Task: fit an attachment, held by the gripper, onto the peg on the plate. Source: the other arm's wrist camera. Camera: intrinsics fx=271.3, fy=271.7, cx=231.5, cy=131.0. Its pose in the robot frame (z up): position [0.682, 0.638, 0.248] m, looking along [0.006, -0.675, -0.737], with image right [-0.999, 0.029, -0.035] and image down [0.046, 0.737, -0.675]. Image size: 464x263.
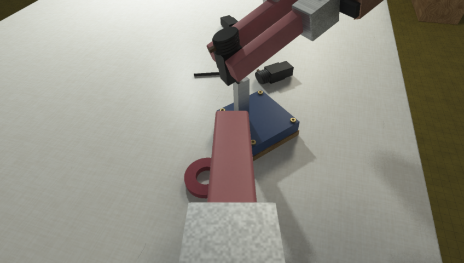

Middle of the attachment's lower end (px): [232, 77]
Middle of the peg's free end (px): [241, 79]
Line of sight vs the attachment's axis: 44.2 degrees
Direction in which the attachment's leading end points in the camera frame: [0.12, 0.53, 0.84]
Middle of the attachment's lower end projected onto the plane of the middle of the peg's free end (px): [232, 79]
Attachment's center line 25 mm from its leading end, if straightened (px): [231, 55]
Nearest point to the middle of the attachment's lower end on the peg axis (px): [241, 77]
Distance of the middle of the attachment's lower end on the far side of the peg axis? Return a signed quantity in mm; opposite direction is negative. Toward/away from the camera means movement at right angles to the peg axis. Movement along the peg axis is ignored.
0
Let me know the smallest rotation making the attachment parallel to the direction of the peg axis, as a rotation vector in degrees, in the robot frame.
[10, -5, 0]
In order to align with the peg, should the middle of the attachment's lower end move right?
Yes
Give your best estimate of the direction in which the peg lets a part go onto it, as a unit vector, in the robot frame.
[0.00, 0.00, -1.00]
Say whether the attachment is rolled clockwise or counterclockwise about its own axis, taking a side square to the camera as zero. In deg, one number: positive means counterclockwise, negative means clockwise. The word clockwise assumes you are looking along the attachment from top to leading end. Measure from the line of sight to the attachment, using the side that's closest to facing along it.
27.6
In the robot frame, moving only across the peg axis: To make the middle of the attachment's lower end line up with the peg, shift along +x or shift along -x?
-x
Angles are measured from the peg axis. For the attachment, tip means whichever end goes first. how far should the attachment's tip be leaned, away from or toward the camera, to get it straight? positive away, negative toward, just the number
-9.9°
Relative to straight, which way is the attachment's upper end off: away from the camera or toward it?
Its upper end is off toward the camera.
